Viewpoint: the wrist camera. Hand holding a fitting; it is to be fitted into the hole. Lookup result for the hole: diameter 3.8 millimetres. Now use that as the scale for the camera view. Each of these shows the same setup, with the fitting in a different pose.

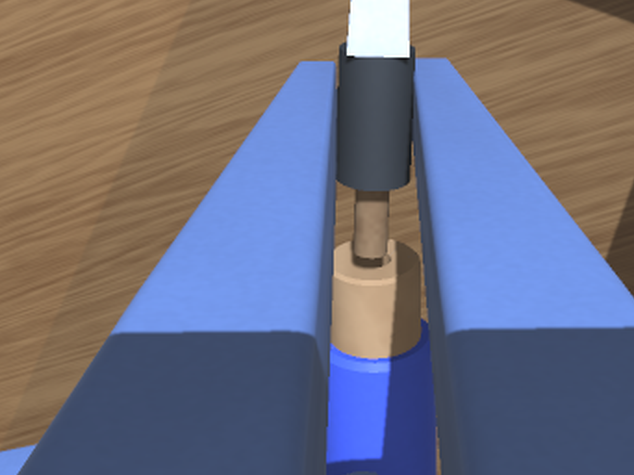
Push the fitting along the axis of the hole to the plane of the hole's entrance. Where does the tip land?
(370, 276)

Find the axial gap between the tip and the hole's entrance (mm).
3

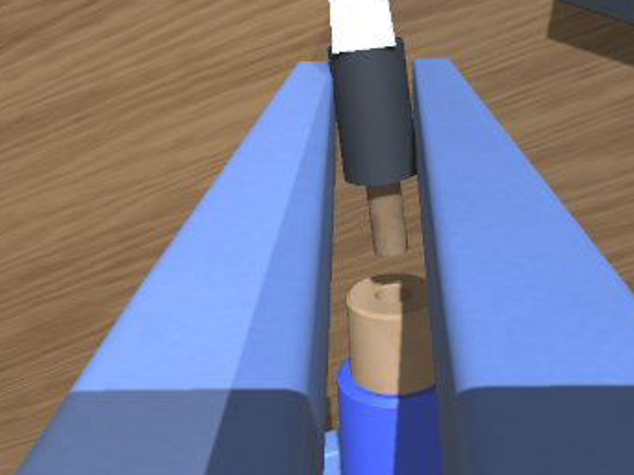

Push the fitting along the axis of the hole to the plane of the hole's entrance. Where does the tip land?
(394, 311)

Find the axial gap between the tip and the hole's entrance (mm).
7

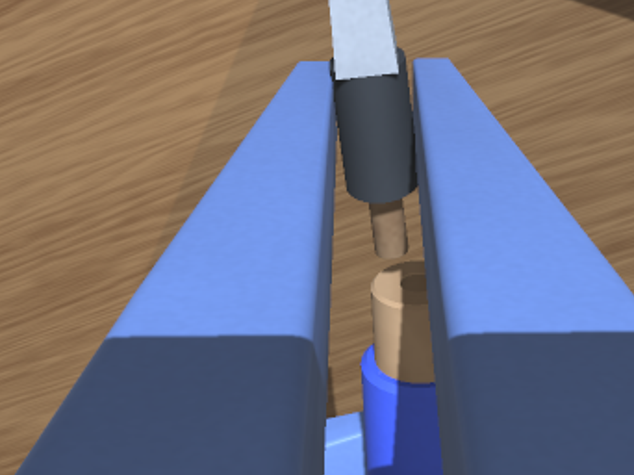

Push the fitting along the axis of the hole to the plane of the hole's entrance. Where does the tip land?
(393, 285)

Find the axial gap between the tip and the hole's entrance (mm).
4

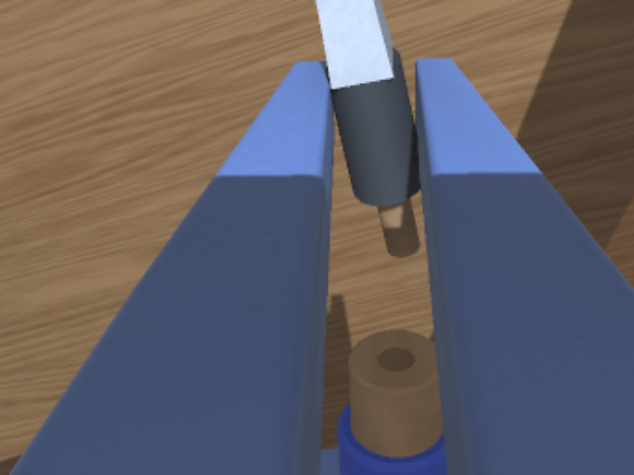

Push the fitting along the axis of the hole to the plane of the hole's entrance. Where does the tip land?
(405, 333)

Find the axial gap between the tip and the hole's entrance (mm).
11

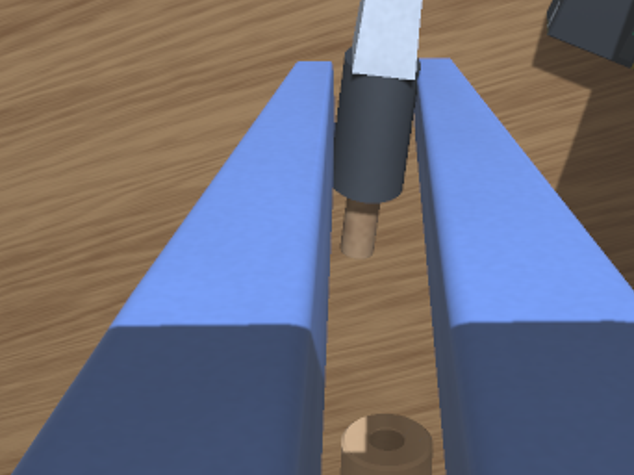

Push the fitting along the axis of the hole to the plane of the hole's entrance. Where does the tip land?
(353, 437)

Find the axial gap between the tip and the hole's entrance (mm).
23

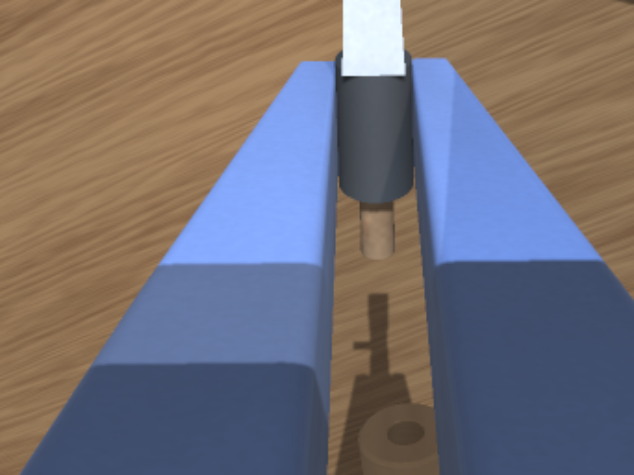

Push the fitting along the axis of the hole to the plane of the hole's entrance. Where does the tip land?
(396, 389)

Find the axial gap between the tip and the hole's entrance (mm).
17

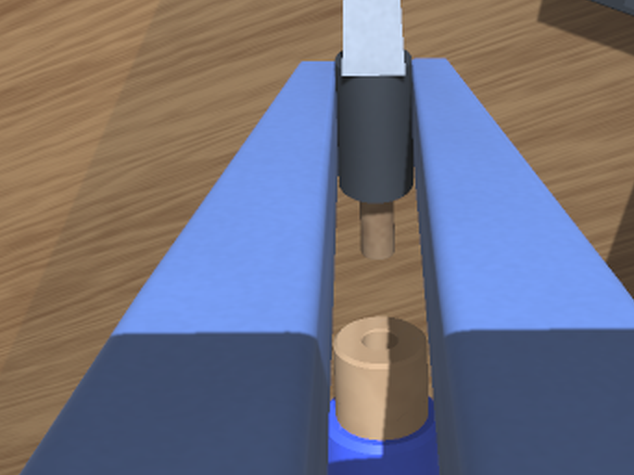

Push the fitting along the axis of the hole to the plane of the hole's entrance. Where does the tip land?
(380, 339)

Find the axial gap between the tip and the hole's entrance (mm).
10

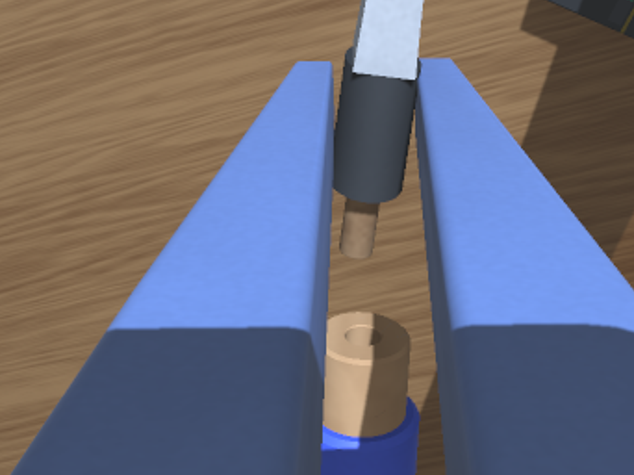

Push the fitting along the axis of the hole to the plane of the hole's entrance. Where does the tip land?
(351, 327)

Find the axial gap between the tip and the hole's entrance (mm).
9
